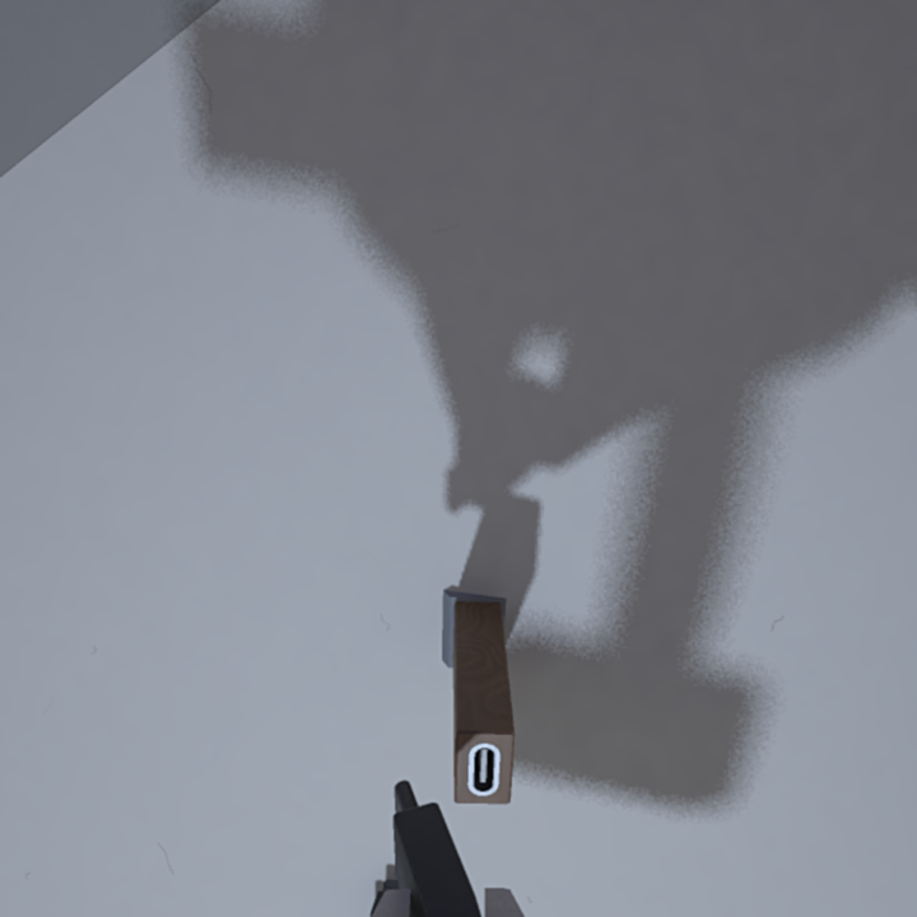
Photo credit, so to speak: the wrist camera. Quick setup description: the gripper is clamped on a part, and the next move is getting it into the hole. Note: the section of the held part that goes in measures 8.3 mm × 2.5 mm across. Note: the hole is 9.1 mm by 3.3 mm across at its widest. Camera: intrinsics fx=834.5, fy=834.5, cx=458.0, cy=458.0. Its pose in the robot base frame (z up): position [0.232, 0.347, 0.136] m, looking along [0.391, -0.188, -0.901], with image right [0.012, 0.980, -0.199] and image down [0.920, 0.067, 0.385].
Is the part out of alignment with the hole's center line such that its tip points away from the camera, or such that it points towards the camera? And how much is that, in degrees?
towards, 1°
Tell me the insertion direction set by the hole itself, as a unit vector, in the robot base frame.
[-0.01, -0.21, -0.98]
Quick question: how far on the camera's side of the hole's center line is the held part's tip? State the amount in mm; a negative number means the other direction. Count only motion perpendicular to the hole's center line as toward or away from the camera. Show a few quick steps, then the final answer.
Tip at (402, 800), hole at (483, 769)
Gap along the axis ≈ 6.7 mm
Pushed straight in, it lands at (404, 767)
Its miss has a component of 2.8 px towards the camera
Scale that way ≈ 4.94 px/mm
Offset = 2.8 / 4.94 = 0.6 mm
So: 0.6
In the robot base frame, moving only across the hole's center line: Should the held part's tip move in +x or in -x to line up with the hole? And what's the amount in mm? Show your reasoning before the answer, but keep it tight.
Move right ≈ 12.4 mm, along [0.02, 0.98, -0.21]
Move away from the camera ≈ 0.6 mm, along [1.00, -0.02, 0.00]
x: 12.4 × 0.02 + 0.6 × 1.0 = 0.8 mm
So: +x, 0.8 mm
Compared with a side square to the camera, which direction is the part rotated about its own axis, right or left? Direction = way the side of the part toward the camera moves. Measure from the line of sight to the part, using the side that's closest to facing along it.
right
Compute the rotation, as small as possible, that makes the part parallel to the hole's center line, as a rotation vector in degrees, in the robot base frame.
[18, -2, 0]
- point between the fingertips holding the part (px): (448, 900)
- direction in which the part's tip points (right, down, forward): [-0.33, -0.40, 0.86]
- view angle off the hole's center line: 44°
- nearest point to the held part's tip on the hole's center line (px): (485, 802)
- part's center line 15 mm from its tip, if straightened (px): (396, 888)
